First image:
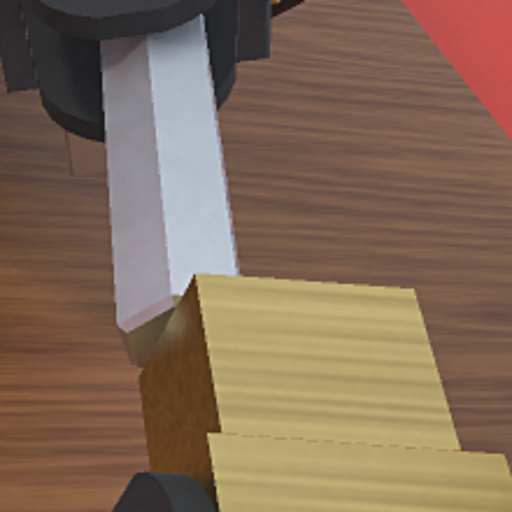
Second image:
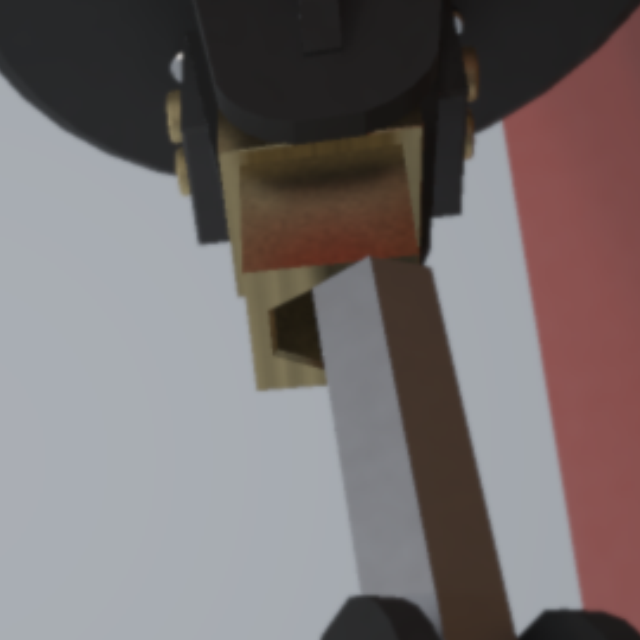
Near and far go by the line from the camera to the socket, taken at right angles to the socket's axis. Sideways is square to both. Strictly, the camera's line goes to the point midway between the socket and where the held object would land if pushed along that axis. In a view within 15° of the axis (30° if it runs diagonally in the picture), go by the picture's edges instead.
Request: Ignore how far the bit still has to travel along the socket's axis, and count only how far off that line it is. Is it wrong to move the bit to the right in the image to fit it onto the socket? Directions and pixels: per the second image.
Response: Yes
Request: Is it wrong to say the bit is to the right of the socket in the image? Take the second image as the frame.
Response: No
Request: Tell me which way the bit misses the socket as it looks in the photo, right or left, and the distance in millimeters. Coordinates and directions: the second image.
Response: Right, 3 millimeters
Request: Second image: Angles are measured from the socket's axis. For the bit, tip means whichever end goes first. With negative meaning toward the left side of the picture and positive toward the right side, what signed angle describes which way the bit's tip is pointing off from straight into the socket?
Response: -3°
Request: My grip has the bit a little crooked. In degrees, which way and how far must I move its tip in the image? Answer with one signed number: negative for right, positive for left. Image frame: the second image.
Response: -3°
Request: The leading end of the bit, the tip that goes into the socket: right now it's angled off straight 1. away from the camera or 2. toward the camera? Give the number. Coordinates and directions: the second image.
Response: 2
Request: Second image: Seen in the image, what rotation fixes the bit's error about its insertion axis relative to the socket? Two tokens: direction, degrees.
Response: clockwise 3
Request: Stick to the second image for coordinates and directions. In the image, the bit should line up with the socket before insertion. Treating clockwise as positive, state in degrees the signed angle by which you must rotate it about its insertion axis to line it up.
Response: +3°
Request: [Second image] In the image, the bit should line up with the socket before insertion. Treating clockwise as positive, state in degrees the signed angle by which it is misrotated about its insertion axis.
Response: -3°
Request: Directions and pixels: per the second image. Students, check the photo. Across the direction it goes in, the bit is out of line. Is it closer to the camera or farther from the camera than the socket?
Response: Closer
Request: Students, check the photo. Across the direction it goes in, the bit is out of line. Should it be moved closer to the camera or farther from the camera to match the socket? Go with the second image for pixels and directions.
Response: Farther
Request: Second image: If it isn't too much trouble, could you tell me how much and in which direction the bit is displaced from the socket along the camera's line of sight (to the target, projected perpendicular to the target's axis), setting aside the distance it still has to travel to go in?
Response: 4 mm toward the camera
